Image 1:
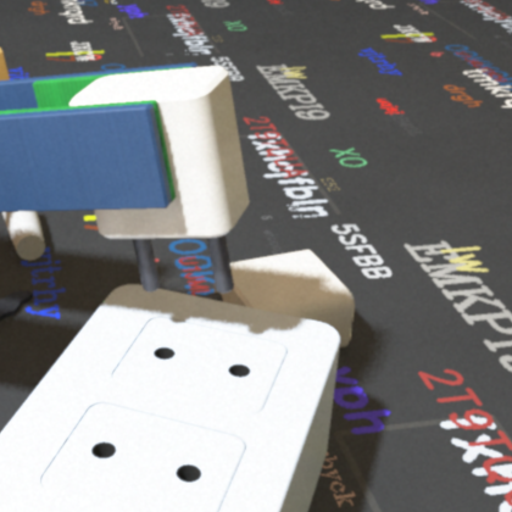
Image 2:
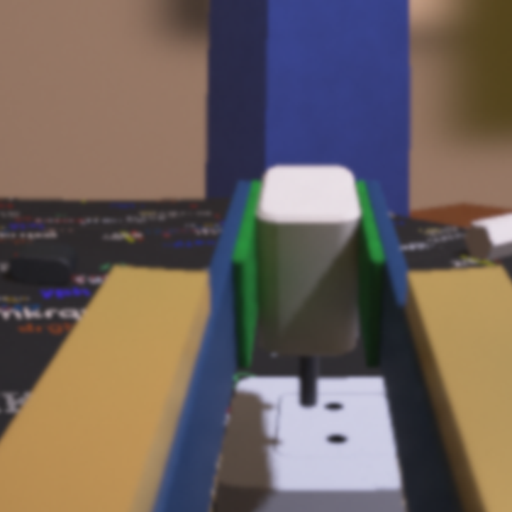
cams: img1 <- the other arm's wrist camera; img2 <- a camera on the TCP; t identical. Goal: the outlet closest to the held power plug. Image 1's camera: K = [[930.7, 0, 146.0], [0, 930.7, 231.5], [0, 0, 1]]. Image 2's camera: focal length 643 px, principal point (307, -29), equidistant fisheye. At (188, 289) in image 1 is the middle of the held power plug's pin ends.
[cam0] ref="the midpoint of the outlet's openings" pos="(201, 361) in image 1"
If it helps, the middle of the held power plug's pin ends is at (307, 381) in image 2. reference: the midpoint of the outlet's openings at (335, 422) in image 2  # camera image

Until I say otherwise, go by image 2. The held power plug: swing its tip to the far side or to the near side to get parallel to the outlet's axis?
Near side
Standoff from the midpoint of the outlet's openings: 1.51 cm
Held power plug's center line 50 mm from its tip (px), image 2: (307, 194)
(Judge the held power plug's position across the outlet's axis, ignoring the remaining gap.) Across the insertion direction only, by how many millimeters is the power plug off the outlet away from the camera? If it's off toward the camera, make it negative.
-6.3 mm
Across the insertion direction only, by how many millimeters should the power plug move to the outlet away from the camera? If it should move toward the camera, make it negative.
+6.3 mm
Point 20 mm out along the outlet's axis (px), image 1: (203, 291)
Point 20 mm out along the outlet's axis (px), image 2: (336, 354)
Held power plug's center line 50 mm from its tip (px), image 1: (148, 90)
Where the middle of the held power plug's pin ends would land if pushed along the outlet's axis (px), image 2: (307, 432)
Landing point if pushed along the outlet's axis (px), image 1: (187, 340)
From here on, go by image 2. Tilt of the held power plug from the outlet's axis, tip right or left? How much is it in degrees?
0°
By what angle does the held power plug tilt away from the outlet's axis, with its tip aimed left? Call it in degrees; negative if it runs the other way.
0
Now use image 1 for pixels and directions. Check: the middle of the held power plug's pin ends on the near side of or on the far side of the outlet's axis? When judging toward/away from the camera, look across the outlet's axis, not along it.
Far side
